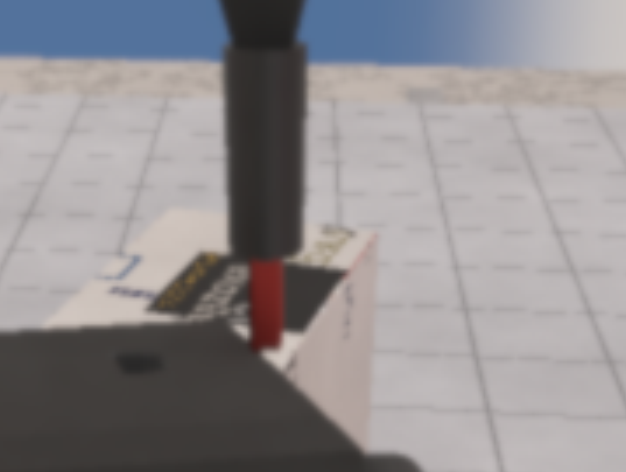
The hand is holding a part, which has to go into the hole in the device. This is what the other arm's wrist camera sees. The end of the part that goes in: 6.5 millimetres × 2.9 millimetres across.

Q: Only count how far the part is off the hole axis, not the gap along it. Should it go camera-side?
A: Yes.
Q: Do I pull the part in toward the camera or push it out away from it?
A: Pull it in toward the camera, 5.0 mm.
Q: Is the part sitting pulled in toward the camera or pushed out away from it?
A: Pushed out away from the camera, 5.0 mm.
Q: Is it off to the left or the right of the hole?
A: right
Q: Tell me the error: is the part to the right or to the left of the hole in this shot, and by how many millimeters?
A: To the right, 10.8 millimeters
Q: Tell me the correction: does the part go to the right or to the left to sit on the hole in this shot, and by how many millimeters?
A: To the left, 10.8 millimeters
